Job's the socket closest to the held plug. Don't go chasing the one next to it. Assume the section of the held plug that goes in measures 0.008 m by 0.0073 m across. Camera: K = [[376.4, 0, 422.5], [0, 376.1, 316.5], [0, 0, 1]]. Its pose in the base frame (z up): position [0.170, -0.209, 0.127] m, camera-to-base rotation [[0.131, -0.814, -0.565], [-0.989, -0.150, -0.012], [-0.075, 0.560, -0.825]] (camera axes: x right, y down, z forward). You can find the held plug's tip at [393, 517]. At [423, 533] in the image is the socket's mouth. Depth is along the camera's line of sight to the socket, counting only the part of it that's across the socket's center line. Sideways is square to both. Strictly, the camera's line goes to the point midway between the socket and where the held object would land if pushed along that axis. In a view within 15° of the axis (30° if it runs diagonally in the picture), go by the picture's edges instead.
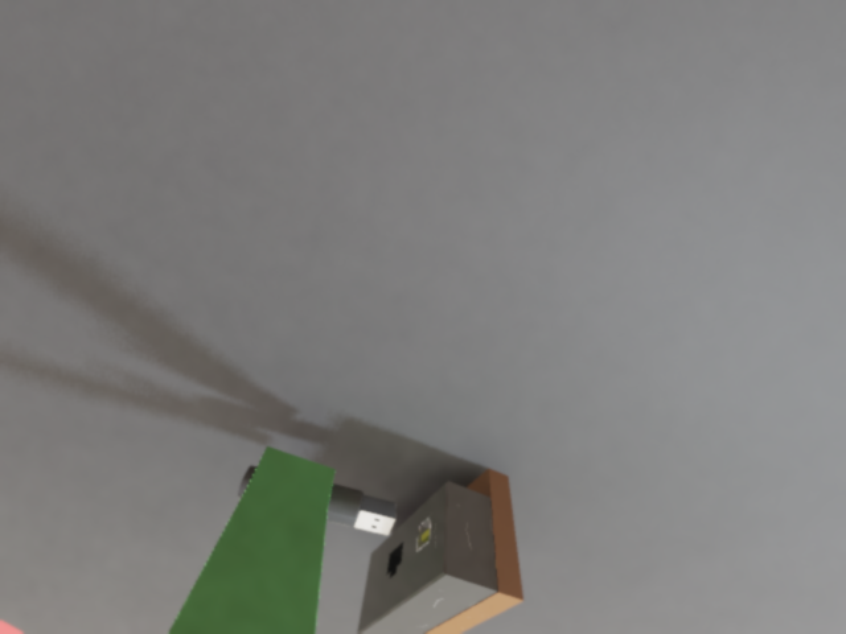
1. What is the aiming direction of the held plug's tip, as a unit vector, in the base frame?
[-0.19, -0.98, 0.00]
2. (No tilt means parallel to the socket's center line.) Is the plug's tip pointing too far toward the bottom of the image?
No
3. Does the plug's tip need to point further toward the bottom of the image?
Yes
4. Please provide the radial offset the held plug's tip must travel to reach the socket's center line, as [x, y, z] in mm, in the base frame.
[0.2, -0.1, 1.8]
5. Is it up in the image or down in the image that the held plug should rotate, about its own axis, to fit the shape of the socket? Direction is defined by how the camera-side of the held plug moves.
down
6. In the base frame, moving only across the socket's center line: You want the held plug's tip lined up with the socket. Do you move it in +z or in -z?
+z
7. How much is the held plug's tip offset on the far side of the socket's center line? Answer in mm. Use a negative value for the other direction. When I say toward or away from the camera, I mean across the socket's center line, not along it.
1
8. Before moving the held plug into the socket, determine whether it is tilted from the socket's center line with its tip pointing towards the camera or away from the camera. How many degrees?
towards, 9 deg
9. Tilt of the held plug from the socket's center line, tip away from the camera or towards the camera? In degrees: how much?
towards, 9 deg
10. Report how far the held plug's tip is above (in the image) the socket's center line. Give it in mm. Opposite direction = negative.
1
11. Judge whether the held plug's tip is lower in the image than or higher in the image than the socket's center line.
higher
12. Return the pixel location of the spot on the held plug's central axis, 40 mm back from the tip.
[275, 488]
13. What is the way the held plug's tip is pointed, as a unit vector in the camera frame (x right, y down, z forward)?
[0.95, 0.30, 0.12]
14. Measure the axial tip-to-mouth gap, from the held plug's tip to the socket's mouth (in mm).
12 mm
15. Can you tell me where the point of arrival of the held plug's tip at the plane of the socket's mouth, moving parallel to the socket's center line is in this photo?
[424, 528]
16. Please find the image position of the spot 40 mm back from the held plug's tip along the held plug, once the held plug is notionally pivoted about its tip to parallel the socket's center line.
[279, 477]
